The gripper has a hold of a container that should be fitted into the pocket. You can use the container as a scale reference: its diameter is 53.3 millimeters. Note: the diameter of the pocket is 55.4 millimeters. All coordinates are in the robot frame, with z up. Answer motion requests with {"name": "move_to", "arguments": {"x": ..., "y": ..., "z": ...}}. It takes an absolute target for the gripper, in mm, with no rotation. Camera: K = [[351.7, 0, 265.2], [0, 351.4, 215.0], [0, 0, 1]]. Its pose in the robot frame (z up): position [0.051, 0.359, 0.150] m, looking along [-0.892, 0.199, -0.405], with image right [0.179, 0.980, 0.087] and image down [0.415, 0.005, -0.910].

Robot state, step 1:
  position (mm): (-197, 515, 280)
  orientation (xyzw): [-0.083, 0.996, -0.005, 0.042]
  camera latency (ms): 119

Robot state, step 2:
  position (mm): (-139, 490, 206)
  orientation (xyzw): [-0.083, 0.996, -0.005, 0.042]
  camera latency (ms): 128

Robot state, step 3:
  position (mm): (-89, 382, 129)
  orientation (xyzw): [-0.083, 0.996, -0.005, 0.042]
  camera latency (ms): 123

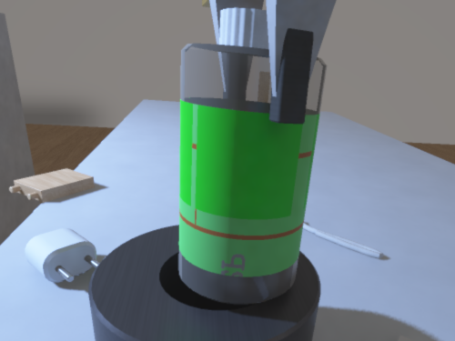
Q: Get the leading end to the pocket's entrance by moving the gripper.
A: {"name": "move_to", "arguments": {"x": -92, "y": 374, "z": 127}}
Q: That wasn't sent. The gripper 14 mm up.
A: {"name": "move_to", "arguments": {"x": -89, "y": 382, "z": 143}}
